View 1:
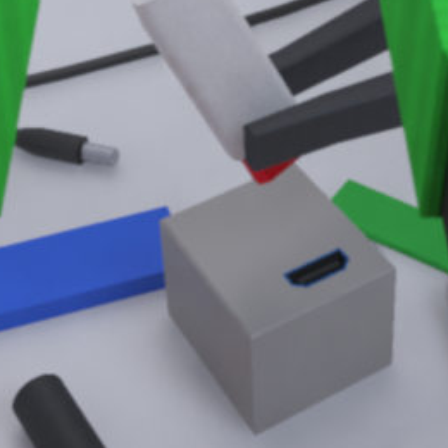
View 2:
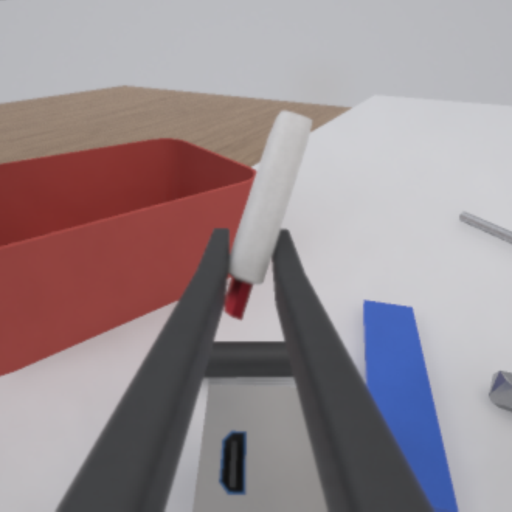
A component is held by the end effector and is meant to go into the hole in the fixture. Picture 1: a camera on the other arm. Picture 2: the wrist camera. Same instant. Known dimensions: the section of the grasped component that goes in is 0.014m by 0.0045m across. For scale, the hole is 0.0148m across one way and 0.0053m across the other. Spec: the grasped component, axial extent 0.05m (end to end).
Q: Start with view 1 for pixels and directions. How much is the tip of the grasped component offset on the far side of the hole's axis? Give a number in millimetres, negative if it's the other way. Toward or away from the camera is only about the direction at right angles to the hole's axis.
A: -5.6

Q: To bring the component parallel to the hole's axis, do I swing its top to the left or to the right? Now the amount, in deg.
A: 27 degrees right

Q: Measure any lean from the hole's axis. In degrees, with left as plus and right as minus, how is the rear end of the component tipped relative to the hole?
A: +27°

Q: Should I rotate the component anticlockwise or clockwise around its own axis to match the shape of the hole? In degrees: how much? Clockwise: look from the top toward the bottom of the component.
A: 0 degrees

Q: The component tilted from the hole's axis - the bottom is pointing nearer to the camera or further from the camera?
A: Nearer
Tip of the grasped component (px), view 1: (284, 164)
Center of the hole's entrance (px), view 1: (318, 269)
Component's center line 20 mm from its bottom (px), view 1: (239, 93)
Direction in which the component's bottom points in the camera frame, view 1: [0.48, 0.78, 0.39]
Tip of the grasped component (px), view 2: (232, 308)
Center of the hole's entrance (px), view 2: (233, 460)
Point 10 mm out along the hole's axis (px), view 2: (233, 428)
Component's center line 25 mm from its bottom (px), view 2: (263, 211)
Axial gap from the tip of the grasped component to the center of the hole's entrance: 37.1 mm
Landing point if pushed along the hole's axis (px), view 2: (232, 426)
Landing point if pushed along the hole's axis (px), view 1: (287, 287)
